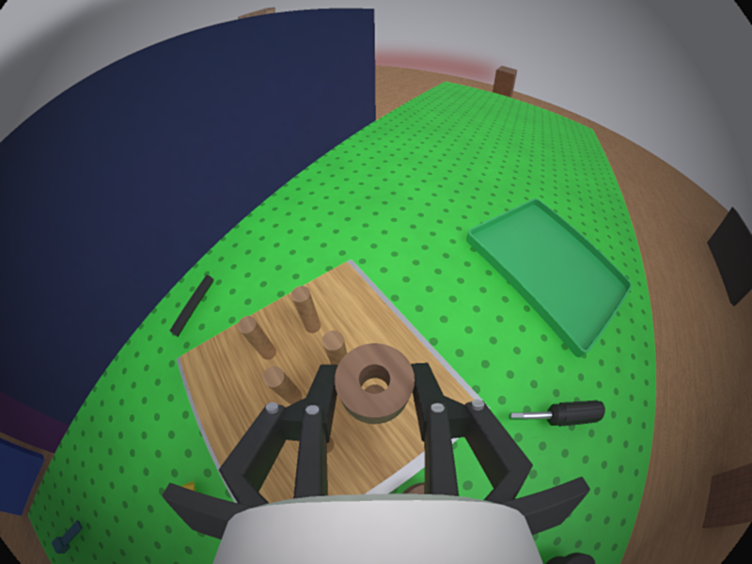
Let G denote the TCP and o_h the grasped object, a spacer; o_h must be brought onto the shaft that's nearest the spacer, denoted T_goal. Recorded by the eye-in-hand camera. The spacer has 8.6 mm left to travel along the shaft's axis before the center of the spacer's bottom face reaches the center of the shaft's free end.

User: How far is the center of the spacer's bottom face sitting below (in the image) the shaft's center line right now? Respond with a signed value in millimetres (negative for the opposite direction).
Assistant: -0.3

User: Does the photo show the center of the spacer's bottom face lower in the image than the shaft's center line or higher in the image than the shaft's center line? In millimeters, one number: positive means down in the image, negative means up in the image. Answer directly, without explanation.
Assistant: -0.3
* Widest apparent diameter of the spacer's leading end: 69 px
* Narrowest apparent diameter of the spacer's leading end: 64 px
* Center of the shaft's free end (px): (374, 395)
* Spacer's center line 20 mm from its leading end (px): (374, 379)
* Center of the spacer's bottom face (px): (374, 391)
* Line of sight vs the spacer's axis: 15 deg
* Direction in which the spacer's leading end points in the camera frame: [0.02, 0.62, 0.78]
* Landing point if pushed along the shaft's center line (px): (374, 395)
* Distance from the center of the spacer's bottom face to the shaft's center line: 0.3 mm
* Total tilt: 0 deg
